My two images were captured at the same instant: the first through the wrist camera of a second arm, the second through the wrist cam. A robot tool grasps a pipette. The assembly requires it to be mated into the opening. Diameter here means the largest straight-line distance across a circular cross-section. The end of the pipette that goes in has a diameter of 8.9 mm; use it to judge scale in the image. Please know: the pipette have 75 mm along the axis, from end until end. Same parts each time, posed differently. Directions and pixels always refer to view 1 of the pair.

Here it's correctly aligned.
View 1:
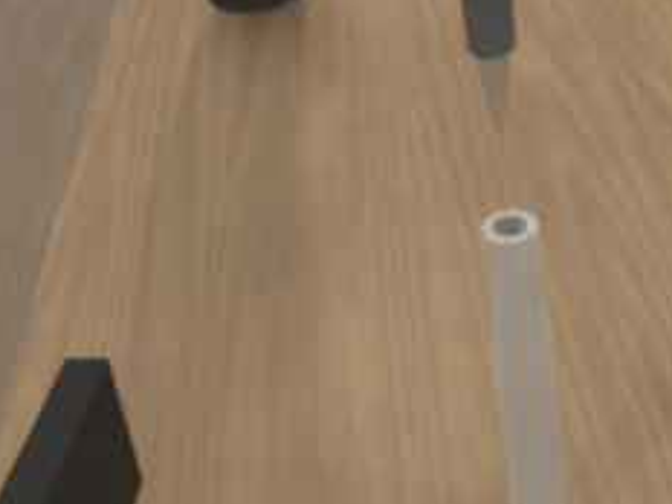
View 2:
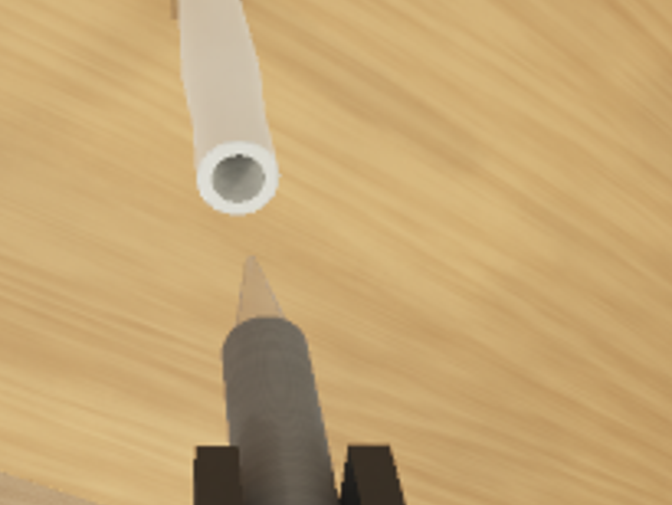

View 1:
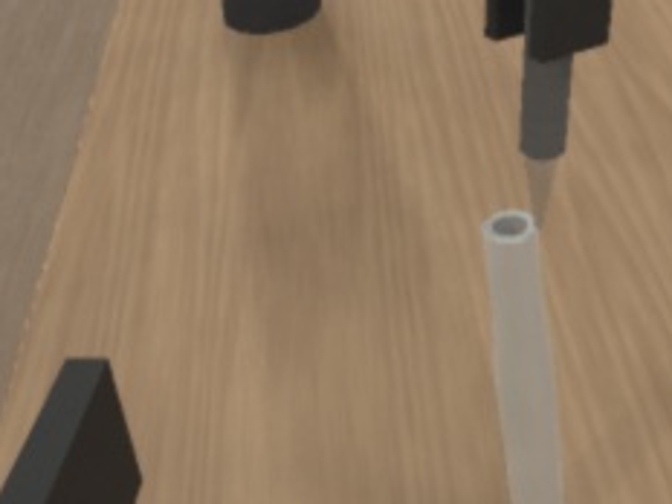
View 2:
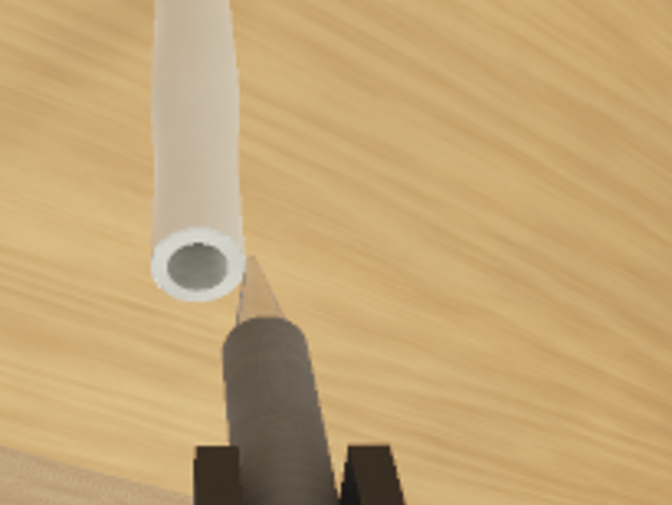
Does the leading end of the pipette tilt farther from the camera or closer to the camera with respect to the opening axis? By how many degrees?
4° closer
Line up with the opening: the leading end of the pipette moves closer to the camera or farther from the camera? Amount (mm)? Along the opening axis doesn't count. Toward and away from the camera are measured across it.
4.8 mm farther
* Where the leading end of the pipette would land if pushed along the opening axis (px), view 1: (537, 233)
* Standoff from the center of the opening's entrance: 1.7 mm

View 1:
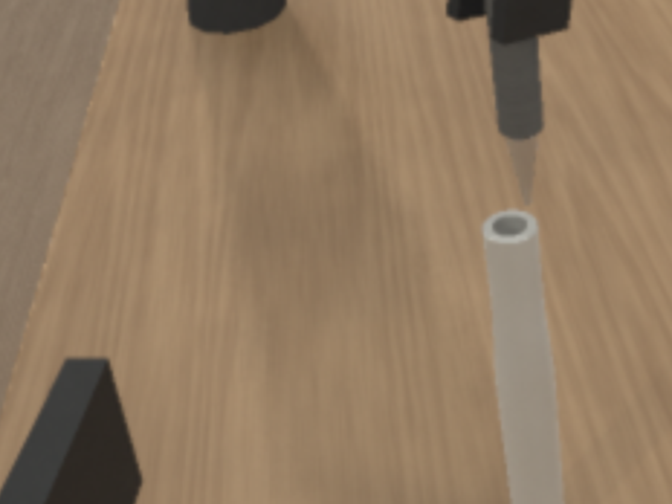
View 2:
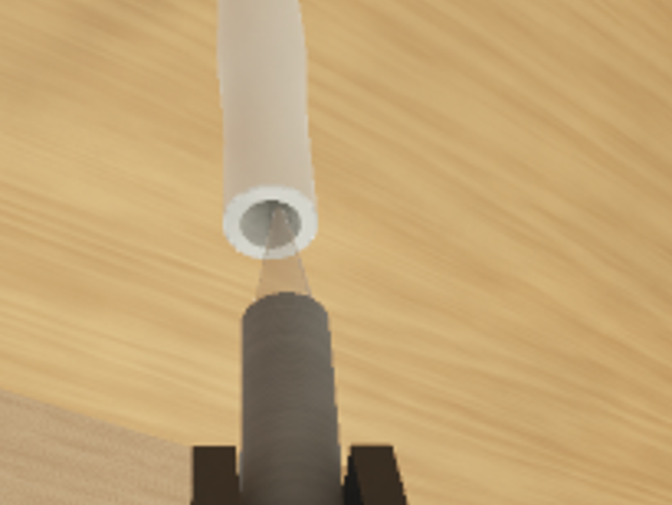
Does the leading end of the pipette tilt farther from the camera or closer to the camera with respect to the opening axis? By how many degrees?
0°
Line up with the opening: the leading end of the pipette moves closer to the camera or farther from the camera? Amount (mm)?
3.0 mm closer
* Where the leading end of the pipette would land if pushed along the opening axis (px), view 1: (528, 217)
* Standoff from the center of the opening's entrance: 4.4 mm
